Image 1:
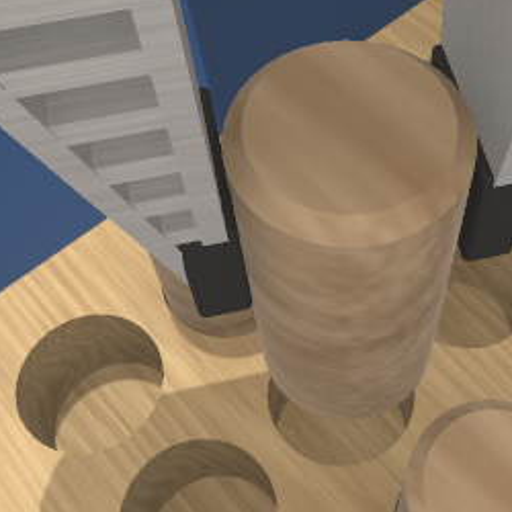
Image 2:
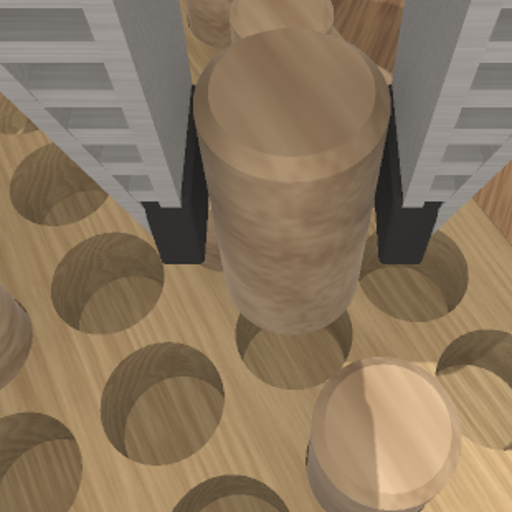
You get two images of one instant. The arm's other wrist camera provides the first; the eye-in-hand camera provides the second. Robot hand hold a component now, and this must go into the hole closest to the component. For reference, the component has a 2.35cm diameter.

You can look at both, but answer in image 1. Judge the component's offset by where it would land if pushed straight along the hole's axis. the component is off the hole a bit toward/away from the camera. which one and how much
toward, 1.2 mm
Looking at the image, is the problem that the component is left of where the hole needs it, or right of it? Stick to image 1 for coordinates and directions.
It's right of it.
